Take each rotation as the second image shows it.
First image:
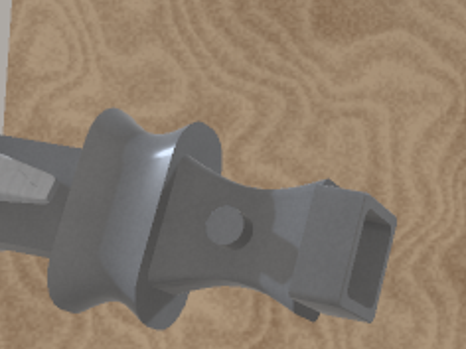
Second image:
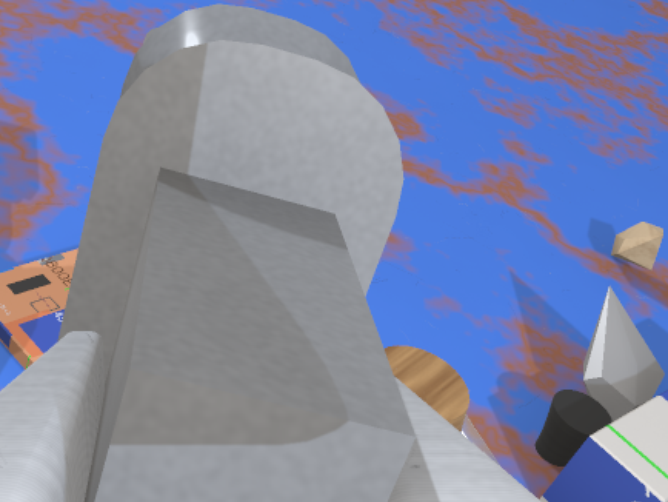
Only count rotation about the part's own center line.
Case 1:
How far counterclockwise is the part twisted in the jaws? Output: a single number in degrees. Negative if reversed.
-15
